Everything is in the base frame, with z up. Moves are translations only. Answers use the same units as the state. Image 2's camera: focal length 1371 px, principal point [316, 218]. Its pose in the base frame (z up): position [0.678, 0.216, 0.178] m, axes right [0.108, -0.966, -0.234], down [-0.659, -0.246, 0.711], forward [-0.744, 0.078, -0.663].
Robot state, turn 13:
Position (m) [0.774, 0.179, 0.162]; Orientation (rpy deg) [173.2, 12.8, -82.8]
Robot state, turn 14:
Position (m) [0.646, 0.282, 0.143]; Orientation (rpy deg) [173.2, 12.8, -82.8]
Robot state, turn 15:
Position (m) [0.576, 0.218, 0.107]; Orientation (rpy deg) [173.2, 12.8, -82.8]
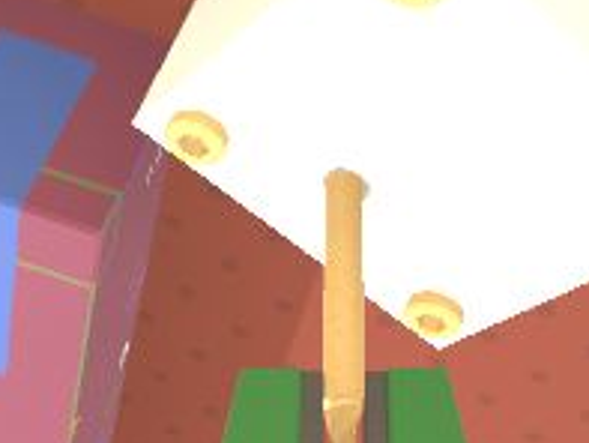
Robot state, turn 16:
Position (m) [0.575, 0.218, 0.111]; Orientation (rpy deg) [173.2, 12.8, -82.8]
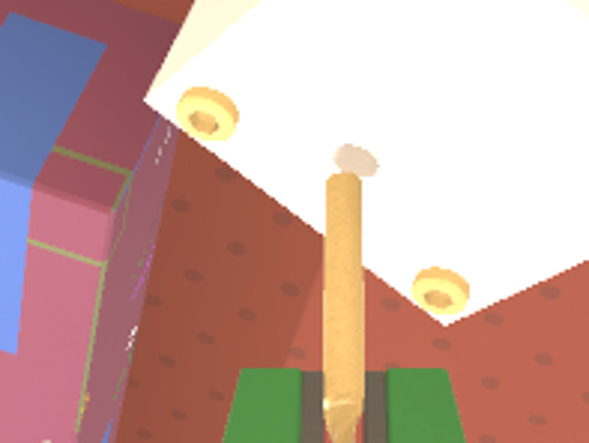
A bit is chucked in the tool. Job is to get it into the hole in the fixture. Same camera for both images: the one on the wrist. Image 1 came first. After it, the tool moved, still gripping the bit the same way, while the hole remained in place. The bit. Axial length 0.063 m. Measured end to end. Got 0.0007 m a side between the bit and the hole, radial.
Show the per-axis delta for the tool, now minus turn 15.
[-0.001, 0.000, 0.004]
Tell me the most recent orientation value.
[173.2, 12.8, -82.8]
